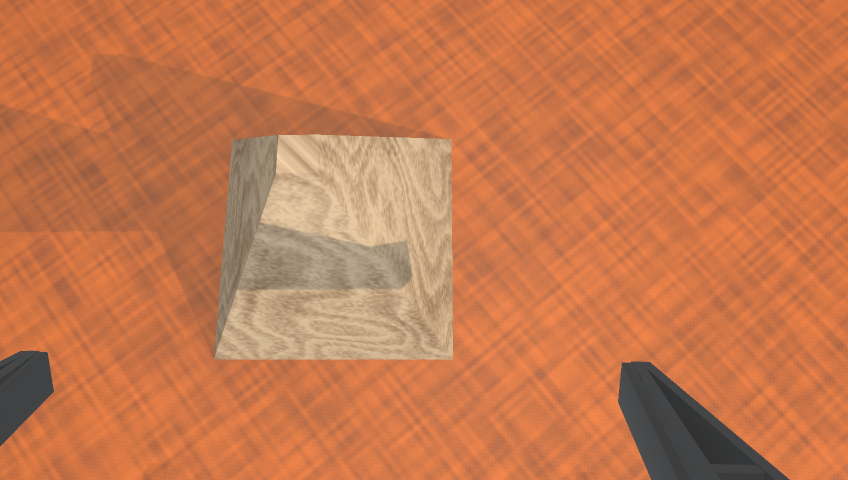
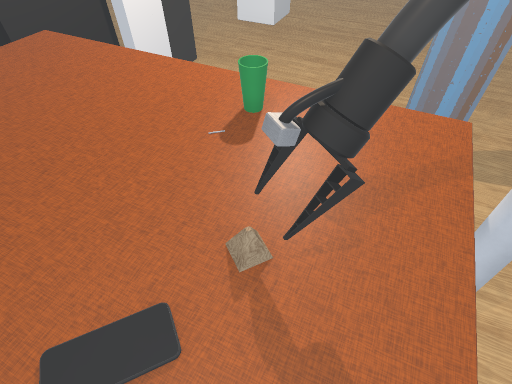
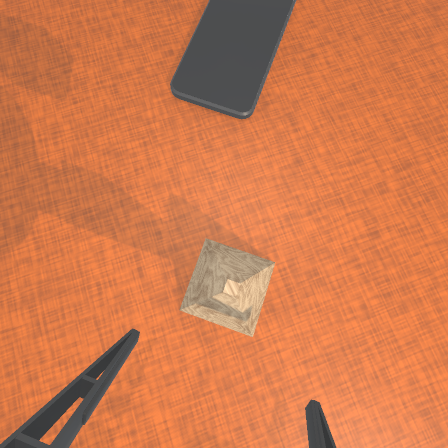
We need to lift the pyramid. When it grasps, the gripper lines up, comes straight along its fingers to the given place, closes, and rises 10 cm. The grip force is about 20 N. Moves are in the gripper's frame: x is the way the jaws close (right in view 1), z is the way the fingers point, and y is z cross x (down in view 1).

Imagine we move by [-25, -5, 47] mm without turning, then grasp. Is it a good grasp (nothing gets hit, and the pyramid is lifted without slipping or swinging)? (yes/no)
yes

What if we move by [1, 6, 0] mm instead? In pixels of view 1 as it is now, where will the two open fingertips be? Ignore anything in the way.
[62, 405] and [621, 416]
